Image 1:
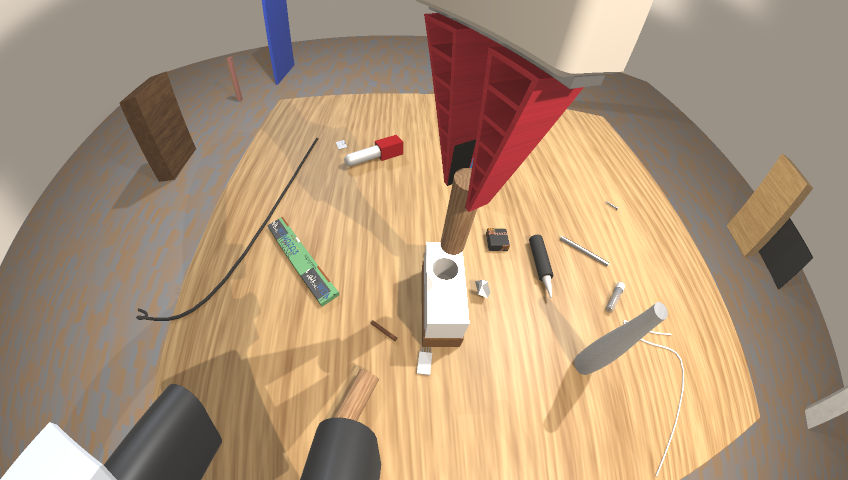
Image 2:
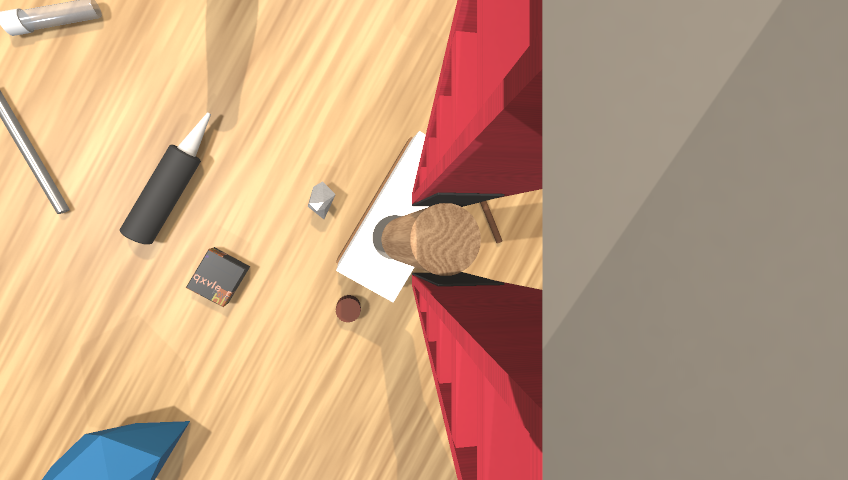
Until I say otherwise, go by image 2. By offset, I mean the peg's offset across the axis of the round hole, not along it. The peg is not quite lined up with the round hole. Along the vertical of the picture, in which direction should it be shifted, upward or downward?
Downward
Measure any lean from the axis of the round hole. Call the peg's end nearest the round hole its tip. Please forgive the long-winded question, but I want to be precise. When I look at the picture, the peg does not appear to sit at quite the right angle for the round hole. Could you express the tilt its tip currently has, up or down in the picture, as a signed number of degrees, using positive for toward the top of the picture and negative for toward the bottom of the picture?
-5°
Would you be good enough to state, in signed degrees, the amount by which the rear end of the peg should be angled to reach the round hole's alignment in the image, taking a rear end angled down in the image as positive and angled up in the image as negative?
+5°
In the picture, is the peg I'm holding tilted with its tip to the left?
Yes
